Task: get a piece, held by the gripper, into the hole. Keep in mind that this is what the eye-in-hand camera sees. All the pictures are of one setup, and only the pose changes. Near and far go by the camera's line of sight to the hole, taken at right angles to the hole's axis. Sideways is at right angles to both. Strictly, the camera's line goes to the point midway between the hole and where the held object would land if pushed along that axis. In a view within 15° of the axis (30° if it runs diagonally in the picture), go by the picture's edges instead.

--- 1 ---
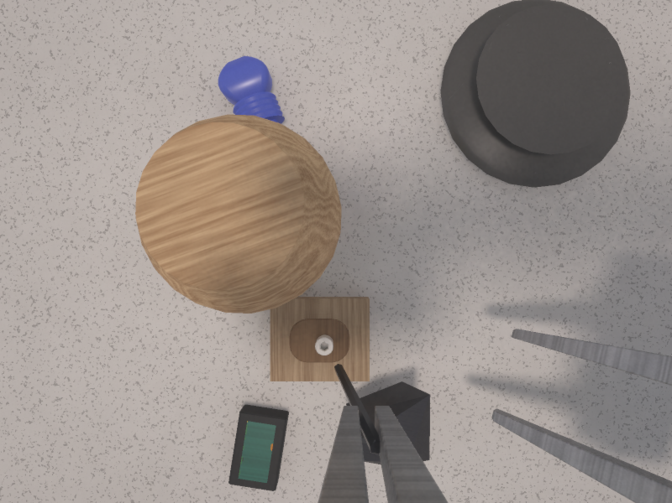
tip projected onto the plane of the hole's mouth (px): [338, 353]

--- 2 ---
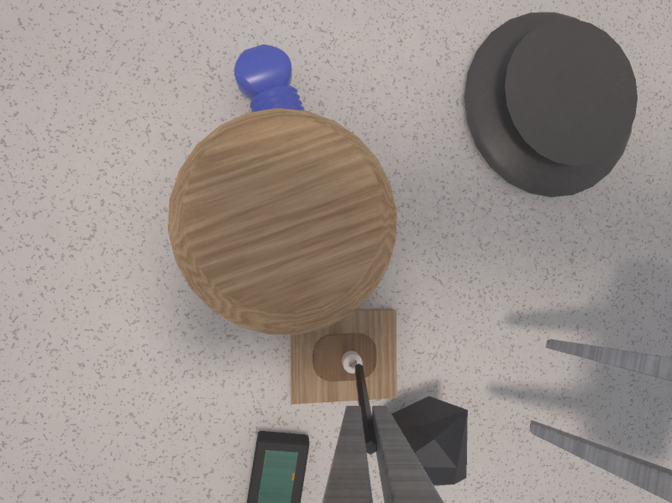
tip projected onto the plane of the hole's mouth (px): [354, 361]

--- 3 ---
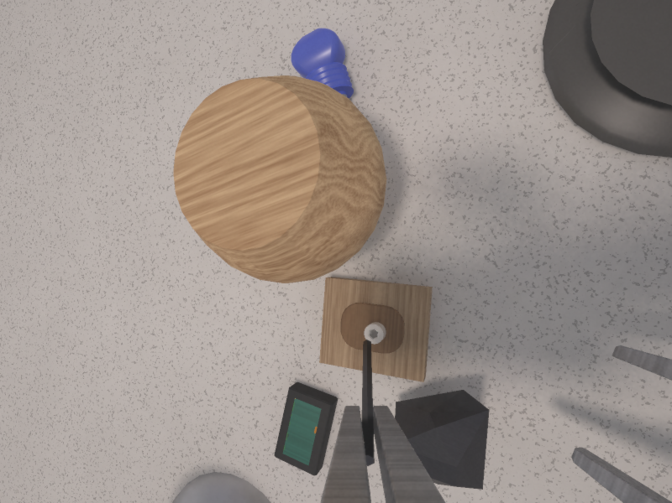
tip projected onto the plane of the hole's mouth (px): [372, 339]

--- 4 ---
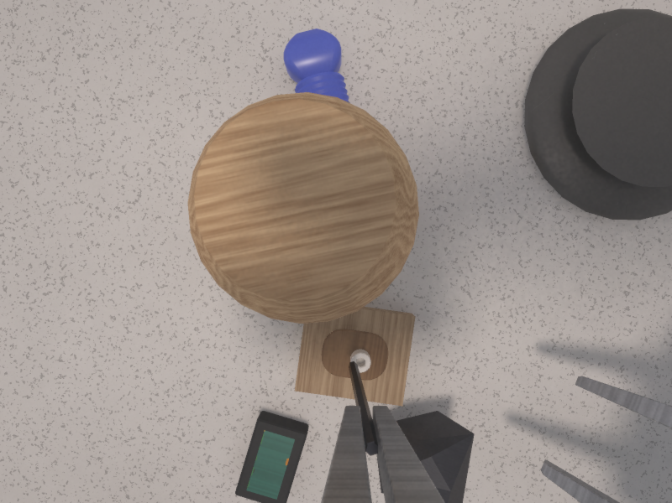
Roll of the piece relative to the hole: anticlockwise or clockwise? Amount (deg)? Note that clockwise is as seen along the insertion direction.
clockwise, 6.3 degrees
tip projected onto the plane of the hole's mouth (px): [352, 361]

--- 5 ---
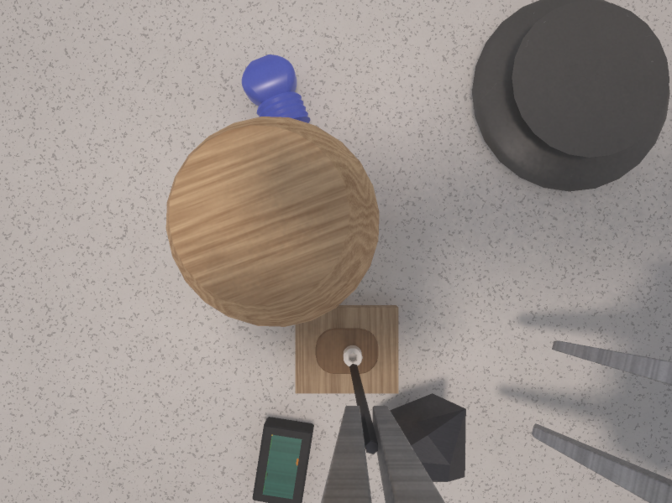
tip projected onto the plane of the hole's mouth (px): [352, 357]

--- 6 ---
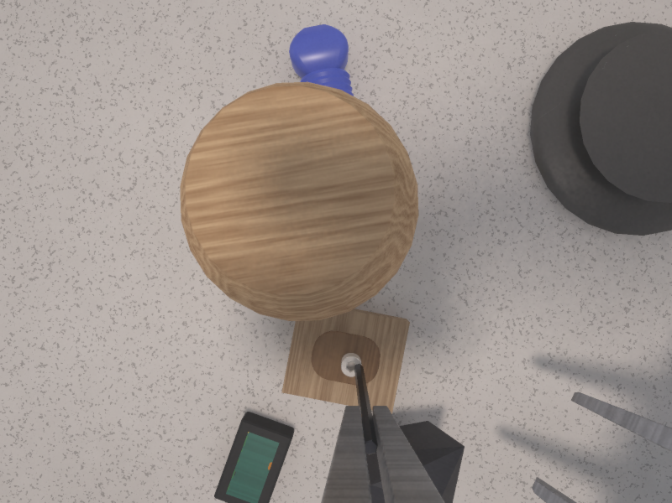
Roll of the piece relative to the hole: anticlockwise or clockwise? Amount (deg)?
clockwise, 2.9 degrees
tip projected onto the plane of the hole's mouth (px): [358, 367]

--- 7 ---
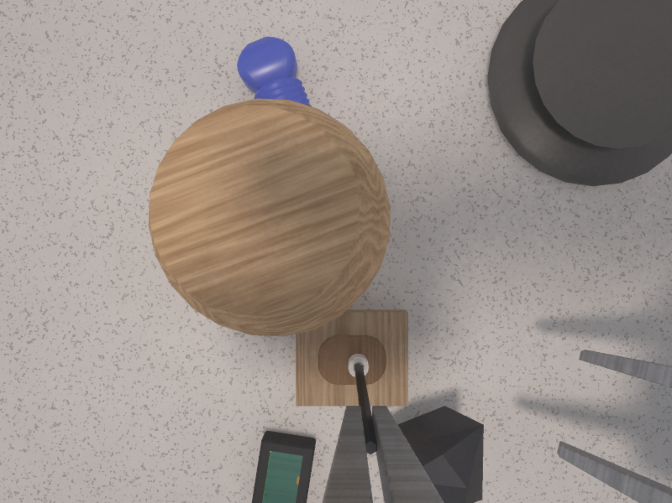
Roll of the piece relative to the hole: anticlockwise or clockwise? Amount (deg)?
0.0 degrees
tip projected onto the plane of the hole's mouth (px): [358, 367]

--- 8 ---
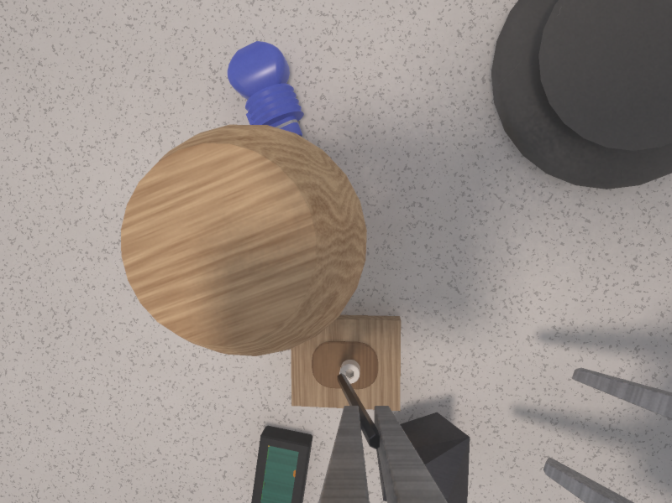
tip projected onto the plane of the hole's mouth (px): [342, 372]
